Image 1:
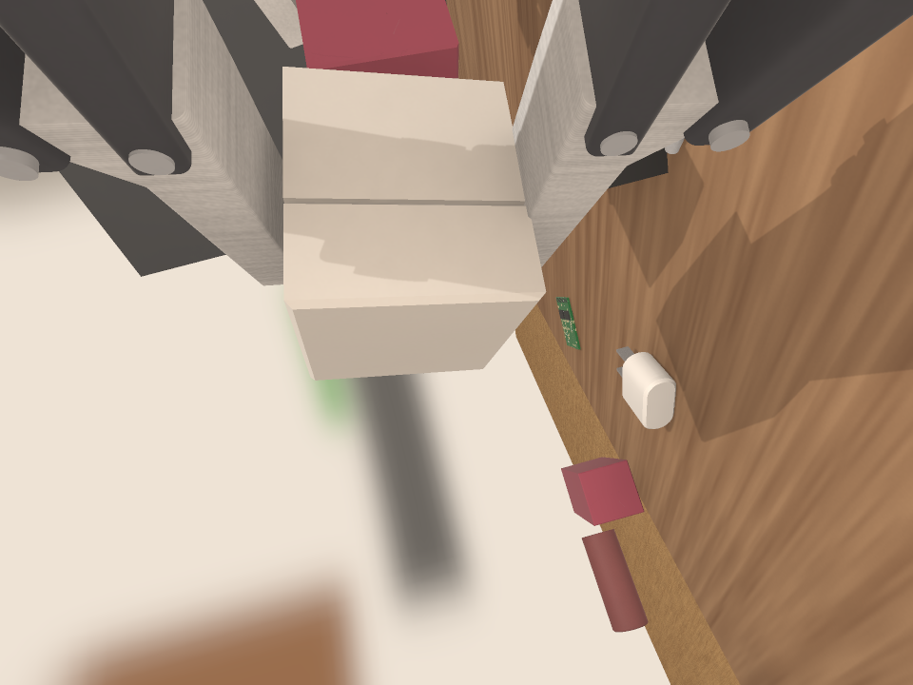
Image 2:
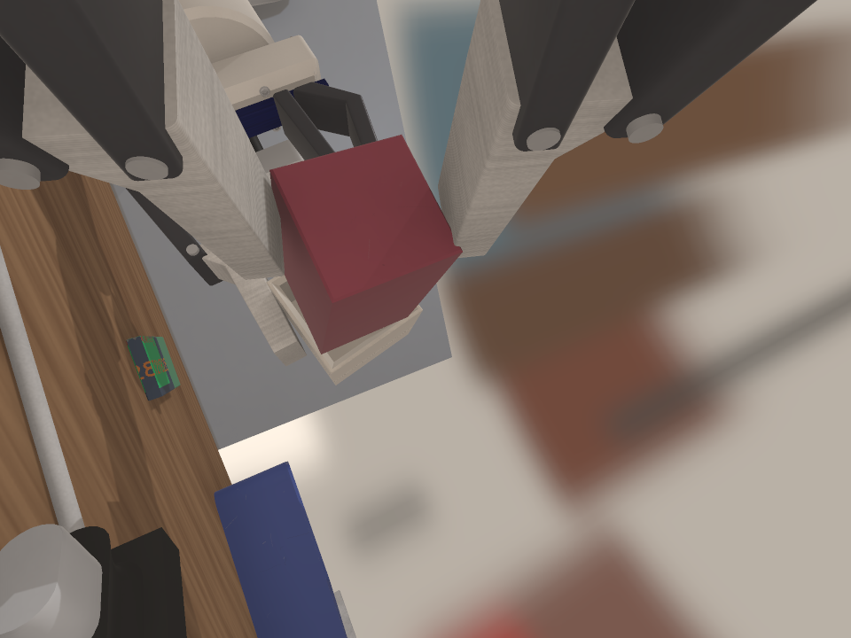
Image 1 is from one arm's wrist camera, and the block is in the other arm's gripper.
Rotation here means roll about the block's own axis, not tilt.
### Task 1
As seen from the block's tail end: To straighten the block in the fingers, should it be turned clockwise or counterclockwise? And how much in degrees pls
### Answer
clockwise, 19°
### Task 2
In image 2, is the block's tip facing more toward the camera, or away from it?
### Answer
away
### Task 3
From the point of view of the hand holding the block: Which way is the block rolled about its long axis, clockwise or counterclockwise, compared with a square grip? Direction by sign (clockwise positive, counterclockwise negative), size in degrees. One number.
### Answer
-19
